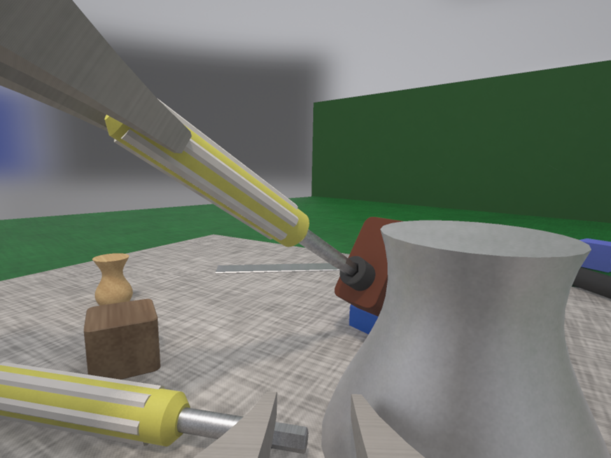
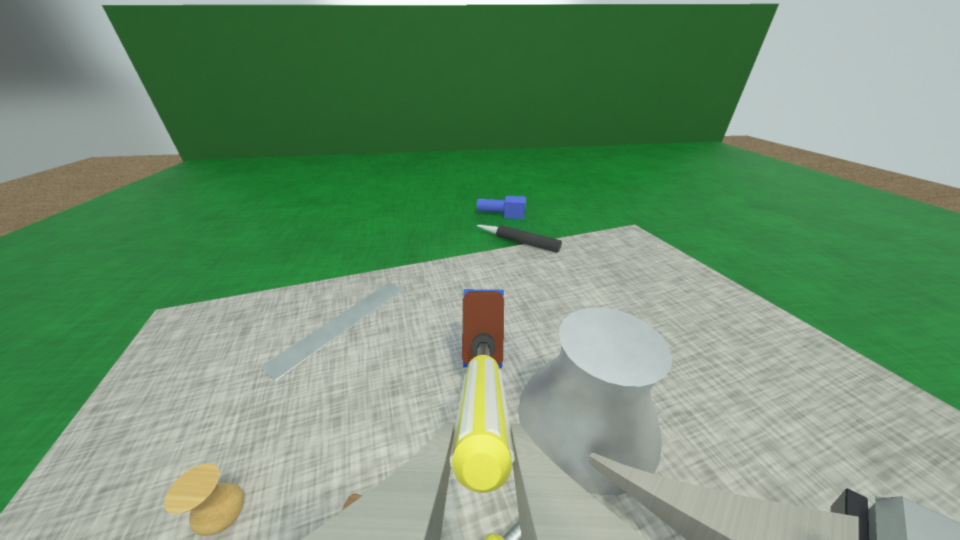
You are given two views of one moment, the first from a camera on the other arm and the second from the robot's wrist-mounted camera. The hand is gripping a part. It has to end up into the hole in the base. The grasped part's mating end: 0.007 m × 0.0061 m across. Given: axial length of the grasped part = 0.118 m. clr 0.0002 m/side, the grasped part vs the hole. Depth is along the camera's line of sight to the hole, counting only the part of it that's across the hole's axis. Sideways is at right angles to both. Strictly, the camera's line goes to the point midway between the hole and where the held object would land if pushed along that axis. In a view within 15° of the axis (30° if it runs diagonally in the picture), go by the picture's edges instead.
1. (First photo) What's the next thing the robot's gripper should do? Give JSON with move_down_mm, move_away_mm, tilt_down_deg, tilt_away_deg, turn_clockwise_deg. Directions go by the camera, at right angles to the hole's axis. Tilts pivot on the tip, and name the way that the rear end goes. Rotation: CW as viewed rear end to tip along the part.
{"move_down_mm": 0.0, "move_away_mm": 0.0, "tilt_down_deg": 0, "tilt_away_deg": 0, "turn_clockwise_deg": 0}
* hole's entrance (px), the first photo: (351, 269)
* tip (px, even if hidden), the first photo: (351, 269)
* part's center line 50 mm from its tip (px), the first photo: (282, 221)
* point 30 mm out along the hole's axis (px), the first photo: (313, 243)
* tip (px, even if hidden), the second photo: (483, 347)
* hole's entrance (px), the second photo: (483, 347)
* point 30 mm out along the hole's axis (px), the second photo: (483, 362)
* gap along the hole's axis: 0.2 mm
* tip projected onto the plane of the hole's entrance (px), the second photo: (483, 347)
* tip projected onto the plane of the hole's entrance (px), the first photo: (351, 269)

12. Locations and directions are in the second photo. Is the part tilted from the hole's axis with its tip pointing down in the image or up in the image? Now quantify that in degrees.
0°
